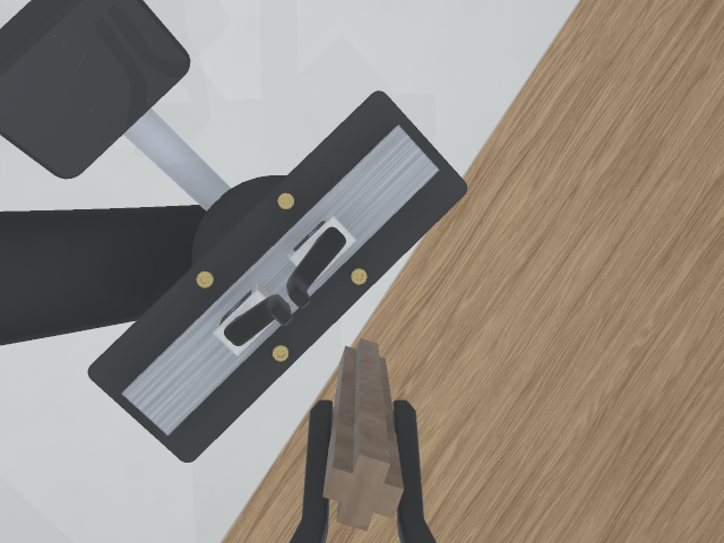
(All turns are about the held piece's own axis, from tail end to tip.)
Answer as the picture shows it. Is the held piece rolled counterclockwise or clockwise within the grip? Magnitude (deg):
18° clockwise
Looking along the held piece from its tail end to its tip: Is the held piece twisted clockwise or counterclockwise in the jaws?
Clockwise
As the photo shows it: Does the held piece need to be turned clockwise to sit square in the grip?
No
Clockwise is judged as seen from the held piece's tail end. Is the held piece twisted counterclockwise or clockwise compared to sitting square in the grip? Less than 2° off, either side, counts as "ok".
Clockwise
